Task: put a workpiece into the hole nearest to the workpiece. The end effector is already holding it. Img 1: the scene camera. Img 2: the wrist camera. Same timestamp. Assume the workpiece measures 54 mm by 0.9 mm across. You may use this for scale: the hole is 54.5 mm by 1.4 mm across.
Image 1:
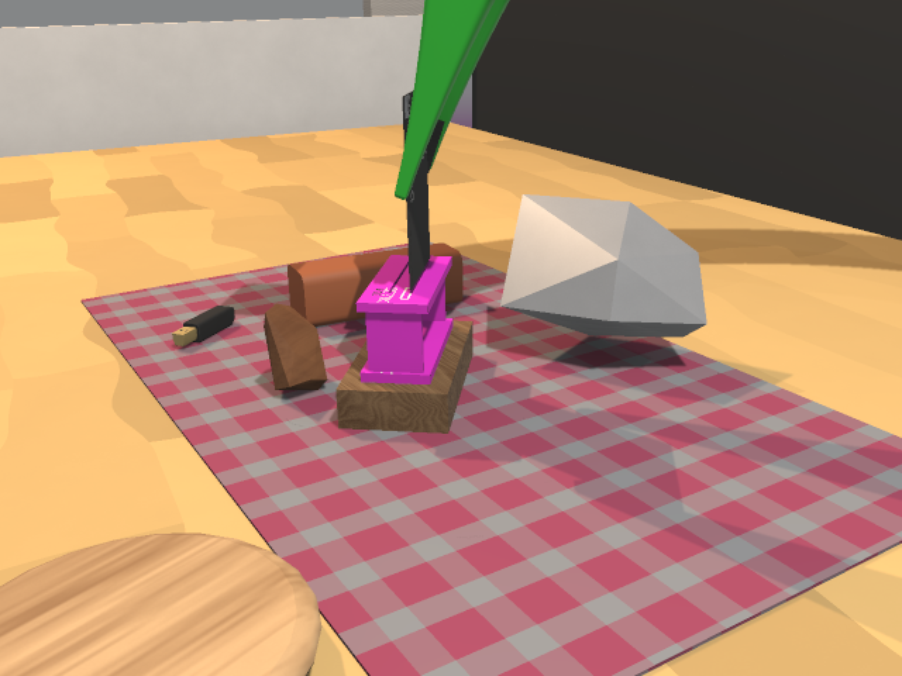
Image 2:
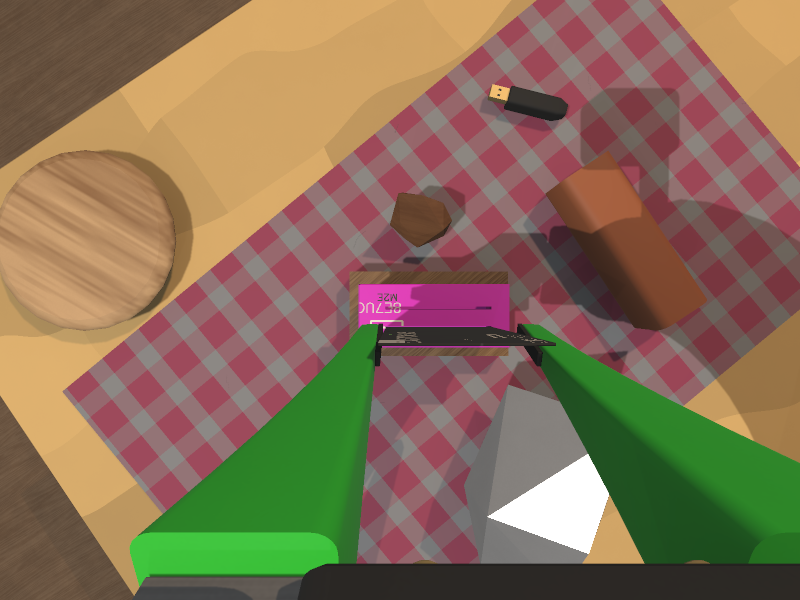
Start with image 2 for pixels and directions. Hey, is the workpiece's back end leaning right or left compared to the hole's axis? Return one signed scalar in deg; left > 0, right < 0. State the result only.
0
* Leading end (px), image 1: (420, 273)
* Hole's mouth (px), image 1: (420, 276)
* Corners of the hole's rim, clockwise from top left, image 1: (427, 261), (430, 261), (412, 293), (409, 292)
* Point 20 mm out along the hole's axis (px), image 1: (419, 236)
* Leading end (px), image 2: (438, 327)
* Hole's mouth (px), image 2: (438, 327)
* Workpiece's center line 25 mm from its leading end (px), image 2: (444, 330)
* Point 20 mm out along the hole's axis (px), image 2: (442, 330)
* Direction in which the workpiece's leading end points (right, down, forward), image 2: [-0.01, 0.01, 1.00]
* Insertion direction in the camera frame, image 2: [0.00, 0.00, 1.00]
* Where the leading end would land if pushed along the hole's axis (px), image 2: (438, 327)
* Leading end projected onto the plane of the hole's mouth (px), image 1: (420, 276)
